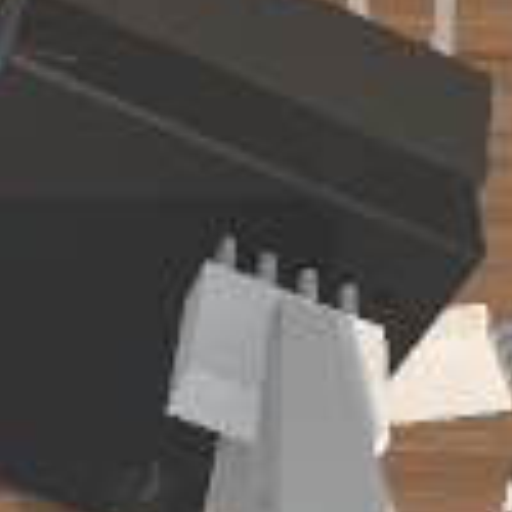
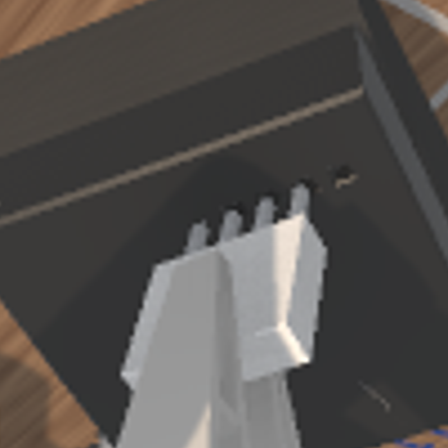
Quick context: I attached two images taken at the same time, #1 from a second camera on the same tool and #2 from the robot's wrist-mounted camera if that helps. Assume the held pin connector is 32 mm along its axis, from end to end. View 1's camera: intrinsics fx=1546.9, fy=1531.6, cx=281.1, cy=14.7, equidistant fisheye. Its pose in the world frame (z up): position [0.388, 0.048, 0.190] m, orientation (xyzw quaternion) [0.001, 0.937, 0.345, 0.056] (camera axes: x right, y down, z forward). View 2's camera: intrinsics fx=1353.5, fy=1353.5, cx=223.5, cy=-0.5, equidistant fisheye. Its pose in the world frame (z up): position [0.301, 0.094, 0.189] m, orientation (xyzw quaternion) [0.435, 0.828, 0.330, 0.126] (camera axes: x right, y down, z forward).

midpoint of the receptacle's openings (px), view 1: (328, 279)
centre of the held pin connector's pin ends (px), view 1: (288, 267)
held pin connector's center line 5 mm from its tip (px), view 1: (287, 289)
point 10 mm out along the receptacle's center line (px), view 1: (329, 335)
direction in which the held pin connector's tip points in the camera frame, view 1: [0.04, -0.36, 0.93]
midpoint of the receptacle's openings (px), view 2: (288, 193)
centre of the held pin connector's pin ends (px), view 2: (250, 210)
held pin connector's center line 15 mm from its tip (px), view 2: (234, 279)
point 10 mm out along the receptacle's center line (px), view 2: (290, 242)
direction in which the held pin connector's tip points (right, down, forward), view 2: [0.15, -0.44, 0.89]
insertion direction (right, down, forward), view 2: [0.01, -0.50, 0.86]
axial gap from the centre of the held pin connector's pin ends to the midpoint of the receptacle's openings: 1.0 mm
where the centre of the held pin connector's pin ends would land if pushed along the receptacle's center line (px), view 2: (250, 205)
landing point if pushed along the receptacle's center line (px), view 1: (288, 261)
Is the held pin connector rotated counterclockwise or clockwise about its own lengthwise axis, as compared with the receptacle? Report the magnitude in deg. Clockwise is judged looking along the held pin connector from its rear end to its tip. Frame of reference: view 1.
counterclockwise, 4 degrees
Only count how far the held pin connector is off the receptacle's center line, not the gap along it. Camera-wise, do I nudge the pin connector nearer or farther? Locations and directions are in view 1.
farther
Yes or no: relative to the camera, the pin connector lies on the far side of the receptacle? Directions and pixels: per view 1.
No
